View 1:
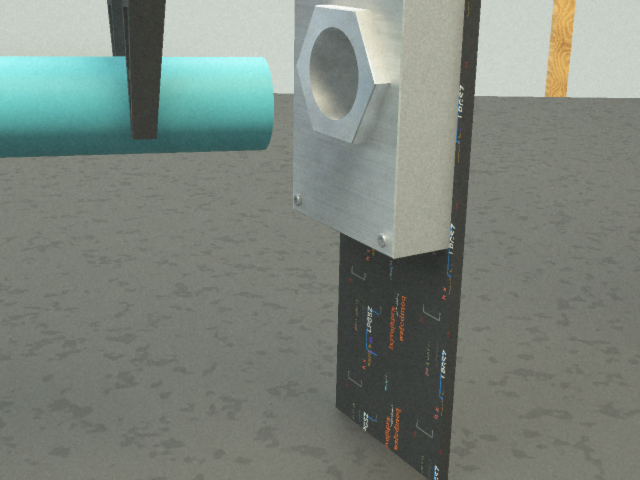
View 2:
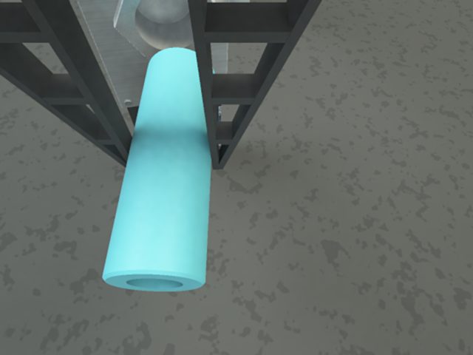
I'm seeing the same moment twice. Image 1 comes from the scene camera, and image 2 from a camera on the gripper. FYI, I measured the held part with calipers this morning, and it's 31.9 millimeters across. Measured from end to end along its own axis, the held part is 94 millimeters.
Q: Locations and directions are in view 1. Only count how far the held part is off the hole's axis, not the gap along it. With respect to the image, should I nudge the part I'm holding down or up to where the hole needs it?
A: up
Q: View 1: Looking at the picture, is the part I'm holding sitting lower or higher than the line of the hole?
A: lower
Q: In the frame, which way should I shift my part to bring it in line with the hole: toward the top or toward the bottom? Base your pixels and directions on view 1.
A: top
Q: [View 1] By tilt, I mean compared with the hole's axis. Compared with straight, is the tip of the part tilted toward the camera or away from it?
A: The tip is tilted 13° toward the camera.
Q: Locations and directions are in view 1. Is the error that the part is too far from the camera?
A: Yes
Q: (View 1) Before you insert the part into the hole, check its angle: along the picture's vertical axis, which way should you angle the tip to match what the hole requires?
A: Up
